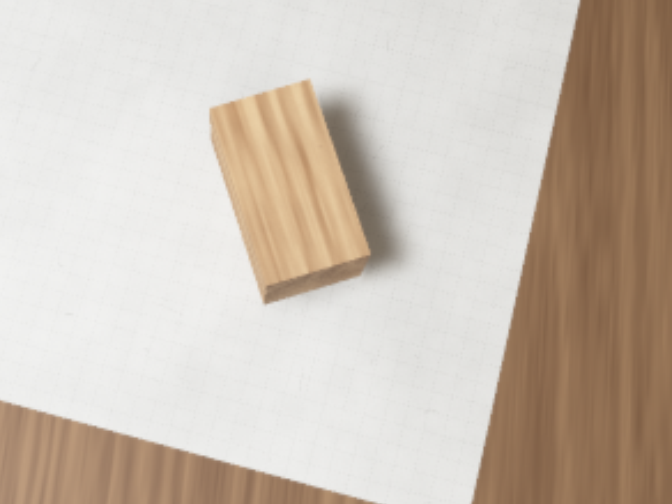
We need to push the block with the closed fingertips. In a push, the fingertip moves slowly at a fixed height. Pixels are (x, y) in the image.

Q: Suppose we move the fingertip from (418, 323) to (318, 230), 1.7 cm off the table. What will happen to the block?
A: It slides along with almost no turn.
